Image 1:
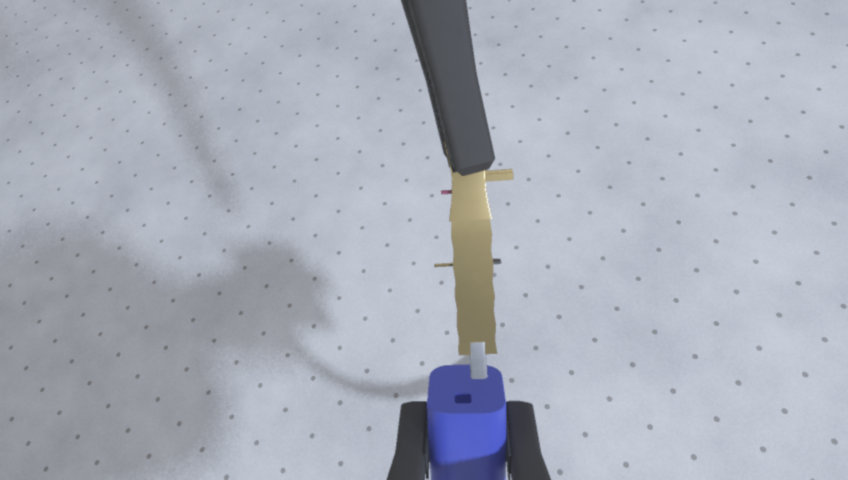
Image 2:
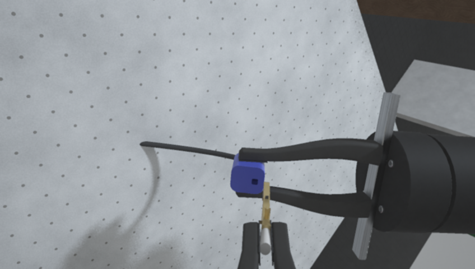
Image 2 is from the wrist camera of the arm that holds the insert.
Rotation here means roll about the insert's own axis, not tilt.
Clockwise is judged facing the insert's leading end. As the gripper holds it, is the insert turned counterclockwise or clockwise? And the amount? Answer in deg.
counterclockwise, 6.7 degrees

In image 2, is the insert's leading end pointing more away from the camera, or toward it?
away

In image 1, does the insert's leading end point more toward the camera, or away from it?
away
